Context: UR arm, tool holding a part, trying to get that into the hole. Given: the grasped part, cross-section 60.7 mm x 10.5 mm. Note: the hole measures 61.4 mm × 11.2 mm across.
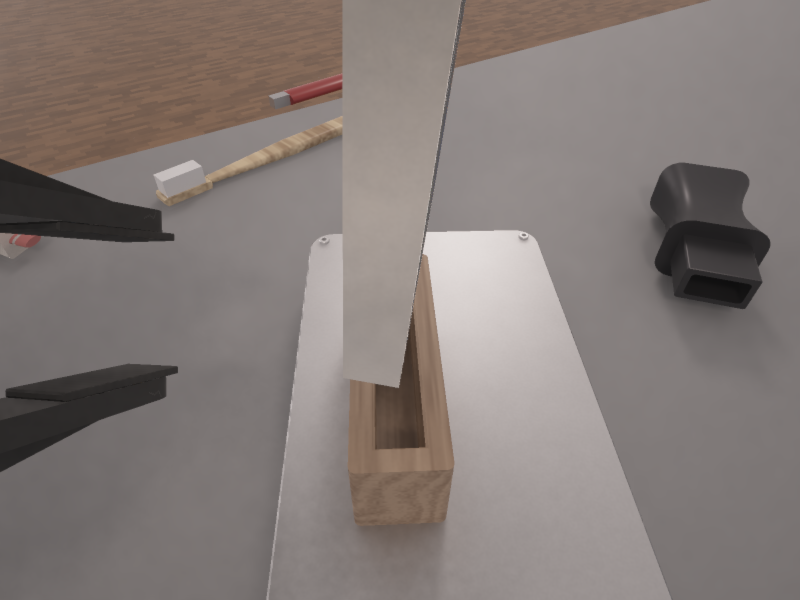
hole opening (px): [395, 342]
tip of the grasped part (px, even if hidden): [396, 269]
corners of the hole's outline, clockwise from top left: [372, 267], [409, 266], [425, 446], [374, 448]
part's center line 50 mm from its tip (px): [421, 42]
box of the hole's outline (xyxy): [372, 266, 425, 448]
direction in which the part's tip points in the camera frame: [-0.09, 0.63, 0.77]
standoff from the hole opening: 28 mm
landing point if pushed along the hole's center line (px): [396, 350]
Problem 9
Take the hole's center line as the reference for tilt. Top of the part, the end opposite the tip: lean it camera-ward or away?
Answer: Away
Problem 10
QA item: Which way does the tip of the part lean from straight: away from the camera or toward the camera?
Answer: The tip leans 7° away from the camera.
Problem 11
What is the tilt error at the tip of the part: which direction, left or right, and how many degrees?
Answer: Left, 4°
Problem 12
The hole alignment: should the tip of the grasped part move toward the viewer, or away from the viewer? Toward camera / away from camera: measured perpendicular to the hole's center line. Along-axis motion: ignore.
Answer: away
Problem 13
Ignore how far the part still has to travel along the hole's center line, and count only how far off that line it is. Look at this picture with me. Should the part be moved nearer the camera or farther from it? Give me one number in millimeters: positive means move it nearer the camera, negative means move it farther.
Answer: -3 mm
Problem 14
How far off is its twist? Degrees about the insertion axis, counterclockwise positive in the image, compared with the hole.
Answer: -11
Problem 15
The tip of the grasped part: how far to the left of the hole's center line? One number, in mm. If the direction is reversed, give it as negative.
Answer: 0
